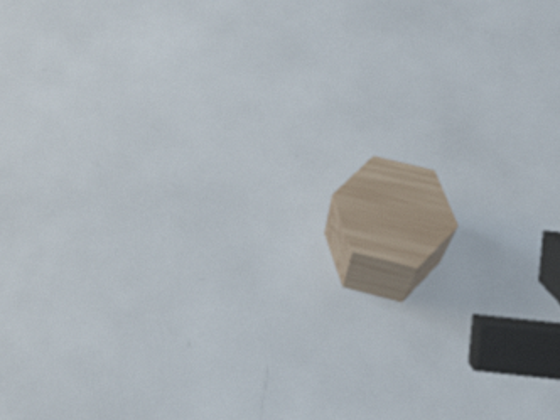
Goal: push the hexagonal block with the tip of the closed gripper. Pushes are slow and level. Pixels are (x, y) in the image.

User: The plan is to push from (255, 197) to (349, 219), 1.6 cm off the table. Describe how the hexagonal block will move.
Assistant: It slides along with almost no turn.
